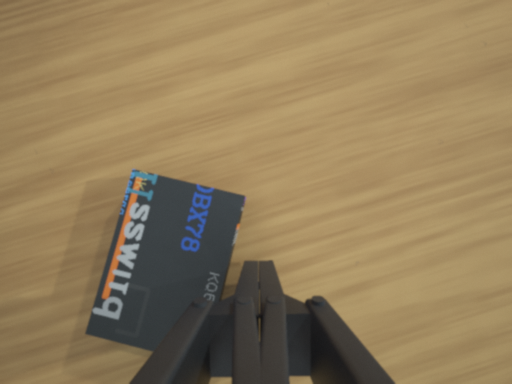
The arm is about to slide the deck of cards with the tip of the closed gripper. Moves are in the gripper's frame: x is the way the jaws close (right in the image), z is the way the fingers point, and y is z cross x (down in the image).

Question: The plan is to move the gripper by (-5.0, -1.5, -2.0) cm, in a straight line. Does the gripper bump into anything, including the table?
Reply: Yes
